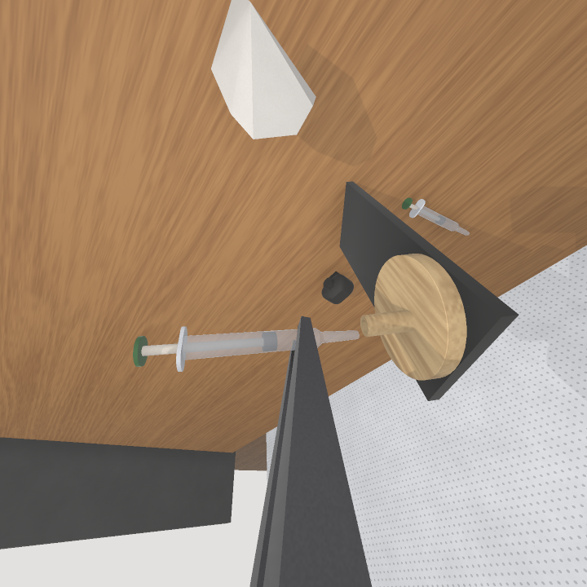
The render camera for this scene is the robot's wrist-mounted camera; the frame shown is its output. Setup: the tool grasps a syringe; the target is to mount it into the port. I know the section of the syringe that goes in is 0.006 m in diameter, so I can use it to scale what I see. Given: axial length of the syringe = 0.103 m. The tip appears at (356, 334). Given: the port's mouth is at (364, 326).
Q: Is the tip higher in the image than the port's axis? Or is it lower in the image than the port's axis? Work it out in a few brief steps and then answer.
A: Tip at (356, 334), port at (364, 326)
Gap along the axis ≈ 4.1 mm
Pushed straight in, it lands at (364, 333)
Its miss has a component of 7.7 px toward the bottom of the picture
Scale that way ≈ 1.84 px/mm
Offset = 7.7 / 1.84 = 4.2 mm
Final answer: lower
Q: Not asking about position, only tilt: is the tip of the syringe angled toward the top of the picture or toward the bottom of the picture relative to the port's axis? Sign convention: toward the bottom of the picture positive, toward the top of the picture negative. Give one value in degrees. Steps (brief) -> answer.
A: Tip at (356, 334)
50 mm back along its center line: (267, 341)
If it were straight, that would be at (266, 346)
The difference has a component of 5.0 px toward the top of the picture
At about 1.99 px/mm, that's 5.0 / 1.99 = 2.5 mm
Its back end leans asin(2.5 / 50) = 3° that way, so its tip points toward the bottom of the picture
Final answer: 3
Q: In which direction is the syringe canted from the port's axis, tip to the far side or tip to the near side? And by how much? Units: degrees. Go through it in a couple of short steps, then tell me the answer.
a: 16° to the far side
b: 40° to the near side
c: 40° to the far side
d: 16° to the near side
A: If it were straight, the syringe would be seen about 72° from end-on
It's seen about 56° from end-on
Its back end leans 72 - 56 = 16° to the near side, so its tip points to the far side
Final answer: a
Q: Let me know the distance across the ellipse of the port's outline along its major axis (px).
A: 14 px
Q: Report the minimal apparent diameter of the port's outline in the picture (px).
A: 5 px
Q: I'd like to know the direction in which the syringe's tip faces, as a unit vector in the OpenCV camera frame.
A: [0.95, -0.01, 0.32]
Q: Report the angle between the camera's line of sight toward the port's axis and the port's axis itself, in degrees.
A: 70°
